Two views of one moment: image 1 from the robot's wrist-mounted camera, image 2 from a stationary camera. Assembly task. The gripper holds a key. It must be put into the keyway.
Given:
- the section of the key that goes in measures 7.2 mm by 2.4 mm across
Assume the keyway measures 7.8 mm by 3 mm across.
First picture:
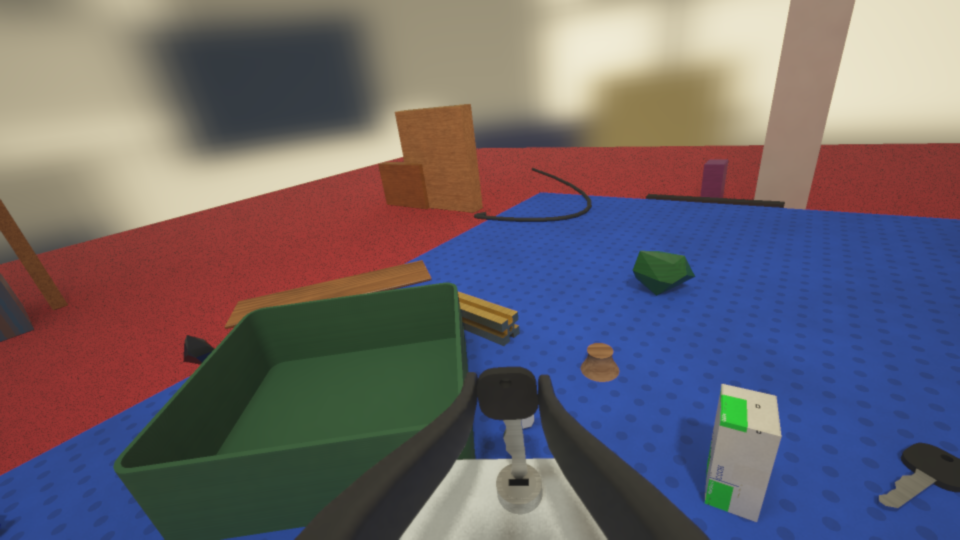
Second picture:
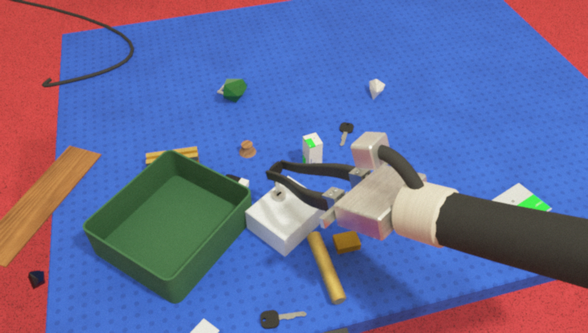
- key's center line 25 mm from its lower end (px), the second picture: [276, 179]
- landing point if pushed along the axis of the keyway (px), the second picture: [277, 192]
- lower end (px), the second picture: [277, 192]
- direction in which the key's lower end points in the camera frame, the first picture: [0.13, 0.91, 0.40]
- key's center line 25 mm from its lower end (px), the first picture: [512, 427]
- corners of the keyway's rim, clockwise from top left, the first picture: [508, 478], [528, 478], [529, 486], [508, 486]
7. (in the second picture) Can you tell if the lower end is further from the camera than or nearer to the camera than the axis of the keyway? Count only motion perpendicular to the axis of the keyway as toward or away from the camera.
further
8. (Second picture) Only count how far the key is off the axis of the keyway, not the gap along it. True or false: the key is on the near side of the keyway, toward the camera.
False
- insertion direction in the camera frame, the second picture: [0.01, 0.68, 0.73]
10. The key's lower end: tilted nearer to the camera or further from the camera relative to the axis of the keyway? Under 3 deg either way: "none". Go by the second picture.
none
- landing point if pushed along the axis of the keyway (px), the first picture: [518, 476]
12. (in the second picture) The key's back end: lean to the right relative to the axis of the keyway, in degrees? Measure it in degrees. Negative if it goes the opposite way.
-2
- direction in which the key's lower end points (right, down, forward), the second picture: [0.04, 0.68, 0.73]
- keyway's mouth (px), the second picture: [279, 193]
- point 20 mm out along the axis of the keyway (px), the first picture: [514, 444]
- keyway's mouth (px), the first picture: [518, 482]
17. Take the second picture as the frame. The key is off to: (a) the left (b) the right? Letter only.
a
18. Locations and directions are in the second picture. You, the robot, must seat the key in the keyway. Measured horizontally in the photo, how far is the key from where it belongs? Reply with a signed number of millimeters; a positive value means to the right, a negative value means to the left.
-1.6 mm
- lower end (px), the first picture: [518, 476]
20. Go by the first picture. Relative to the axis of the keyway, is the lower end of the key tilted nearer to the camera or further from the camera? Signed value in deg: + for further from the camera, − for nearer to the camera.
-1
